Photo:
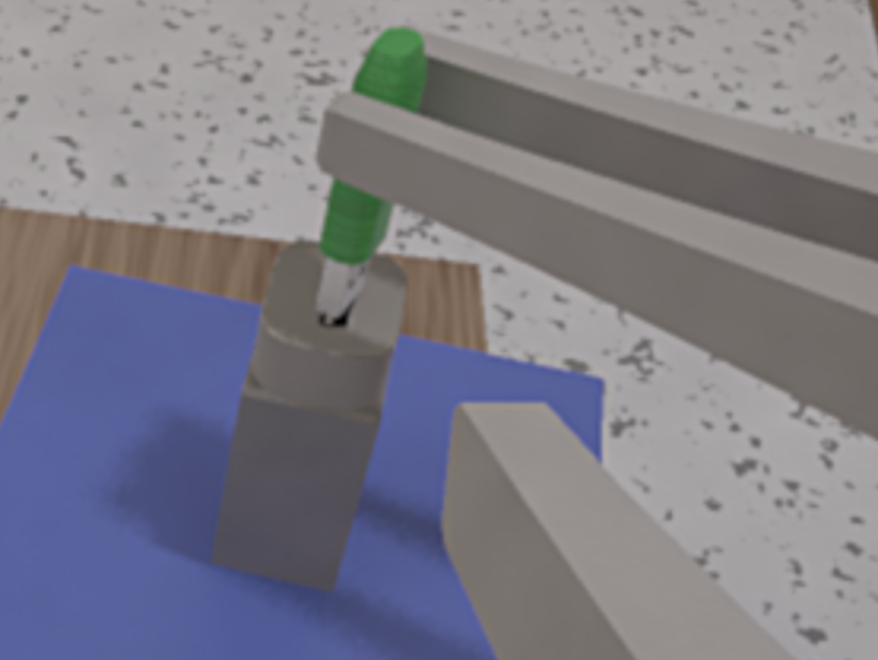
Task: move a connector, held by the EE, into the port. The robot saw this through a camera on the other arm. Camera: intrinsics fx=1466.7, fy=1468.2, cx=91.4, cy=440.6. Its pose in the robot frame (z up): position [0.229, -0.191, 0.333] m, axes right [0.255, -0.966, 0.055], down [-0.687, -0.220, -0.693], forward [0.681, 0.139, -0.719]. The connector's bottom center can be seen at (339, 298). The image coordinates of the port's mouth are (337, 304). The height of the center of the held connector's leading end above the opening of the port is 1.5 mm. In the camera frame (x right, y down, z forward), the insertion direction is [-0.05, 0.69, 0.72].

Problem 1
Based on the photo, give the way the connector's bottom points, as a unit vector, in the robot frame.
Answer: [-0.08, 0.00, -1.00]
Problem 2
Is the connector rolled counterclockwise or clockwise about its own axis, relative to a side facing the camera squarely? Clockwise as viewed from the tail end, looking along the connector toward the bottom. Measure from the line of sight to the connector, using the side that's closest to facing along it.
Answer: clockwise
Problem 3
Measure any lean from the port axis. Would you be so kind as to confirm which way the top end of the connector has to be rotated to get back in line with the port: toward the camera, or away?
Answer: Toward
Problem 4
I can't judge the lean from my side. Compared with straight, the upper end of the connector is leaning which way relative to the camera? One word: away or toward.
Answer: away
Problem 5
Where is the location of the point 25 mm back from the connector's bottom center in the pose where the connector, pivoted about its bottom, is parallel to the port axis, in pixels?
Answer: (365, 185)
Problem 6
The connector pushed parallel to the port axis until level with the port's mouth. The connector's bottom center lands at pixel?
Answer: (337, 304)
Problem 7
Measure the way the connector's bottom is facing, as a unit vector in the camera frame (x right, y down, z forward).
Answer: [-0.07, 0.75, 0.66]
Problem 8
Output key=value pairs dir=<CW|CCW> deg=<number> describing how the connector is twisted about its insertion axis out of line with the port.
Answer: dir=CW deg=16
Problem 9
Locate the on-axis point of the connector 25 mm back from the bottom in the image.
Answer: (366, 179)
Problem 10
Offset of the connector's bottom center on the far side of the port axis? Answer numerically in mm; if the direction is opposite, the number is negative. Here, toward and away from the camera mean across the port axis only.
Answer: 0.0
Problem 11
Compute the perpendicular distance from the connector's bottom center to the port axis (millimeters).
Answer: 0.0
